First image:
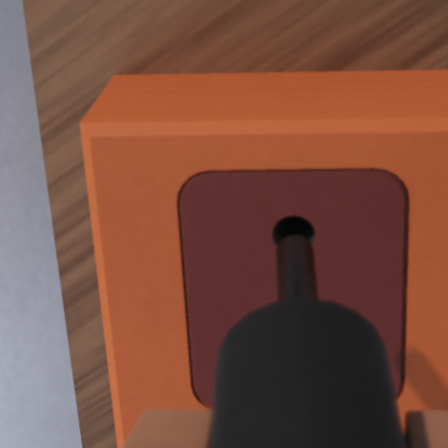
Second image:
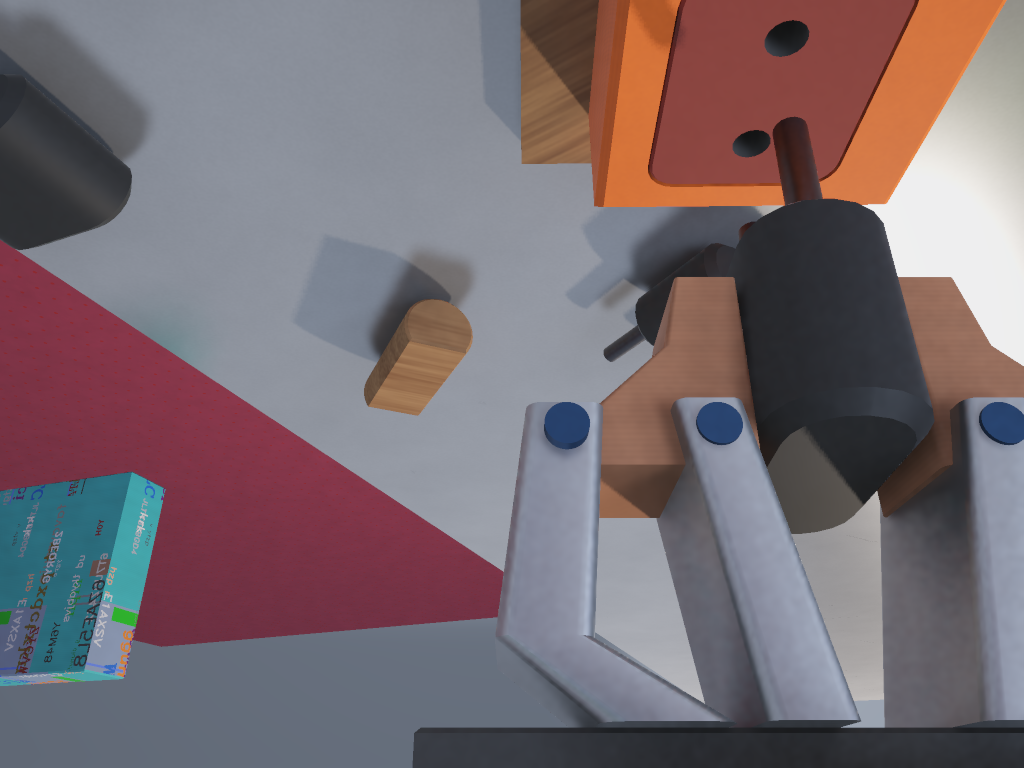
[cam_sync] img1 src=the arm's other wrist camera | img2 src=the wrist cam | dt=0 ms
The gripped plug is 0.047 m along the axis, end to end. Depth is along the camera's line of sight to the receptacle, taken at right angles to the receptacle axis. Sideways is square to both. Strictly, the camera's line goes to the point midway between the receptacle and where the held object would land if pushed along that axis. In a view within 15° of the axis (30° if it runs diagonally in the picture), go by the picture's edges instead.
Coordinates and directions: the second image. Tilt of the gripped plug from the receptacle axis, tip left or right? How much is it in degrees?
1 degree right

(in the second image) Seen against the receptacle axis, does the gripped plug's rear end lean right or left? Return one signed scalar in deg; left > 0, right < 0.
1

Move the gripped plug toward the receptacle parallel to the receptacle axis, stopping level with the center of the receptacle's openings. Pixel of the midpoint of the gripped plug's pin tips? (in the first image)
(297,267)

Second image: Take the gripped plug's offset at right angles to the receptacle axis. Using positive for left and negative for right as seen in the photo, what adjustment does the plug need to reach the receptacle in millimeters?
-2 mm

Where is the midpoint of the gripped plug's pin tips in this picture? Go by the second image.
(769,182)

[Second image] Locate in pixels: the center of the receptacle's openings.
(767,95)

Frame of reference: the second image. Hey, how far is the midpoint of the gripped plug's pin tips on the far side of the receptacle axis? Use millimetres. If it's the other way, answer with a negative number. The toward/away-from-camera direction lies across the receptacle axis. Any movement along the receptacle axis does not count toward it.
4

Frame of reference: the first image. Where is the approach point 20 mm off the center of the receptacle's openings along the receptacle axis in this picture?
(292,386)

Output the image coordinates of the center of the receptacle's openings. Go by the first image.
(295,297)

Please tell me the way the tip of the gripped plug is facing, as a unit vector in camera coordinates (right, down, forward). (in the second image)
[0.06, -0.84, 0.54]

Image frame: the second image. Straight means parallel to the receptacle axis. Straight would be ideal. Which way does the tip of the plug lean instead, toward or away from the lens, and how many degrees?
Away from the lens, 5°

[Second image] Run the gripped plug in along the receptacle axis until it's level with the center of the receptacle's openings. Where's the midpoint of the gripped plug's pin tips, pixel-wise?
(757,119)

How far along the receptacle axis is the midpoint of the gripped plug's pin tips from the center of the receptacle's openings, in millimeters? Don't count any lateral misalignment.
12 mm

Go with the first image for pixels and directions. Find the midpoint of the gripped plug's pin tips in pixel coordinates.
(295,315)

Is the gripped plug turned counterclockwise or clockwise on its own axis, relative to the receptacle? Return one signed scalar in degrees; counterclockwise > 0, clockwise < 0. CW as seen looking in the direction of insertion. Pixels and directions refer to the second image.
-1

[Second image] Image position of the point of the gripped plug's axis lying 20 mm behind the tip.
(788,292)

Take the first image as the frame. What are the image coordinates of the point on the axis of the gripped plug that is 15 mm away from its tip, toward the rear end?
(300,398)

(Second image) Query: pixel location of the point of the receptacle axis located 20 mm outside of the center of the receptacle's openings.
(790,203)

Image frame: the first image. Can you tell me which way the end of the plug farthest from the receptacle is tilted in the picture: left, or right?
Right
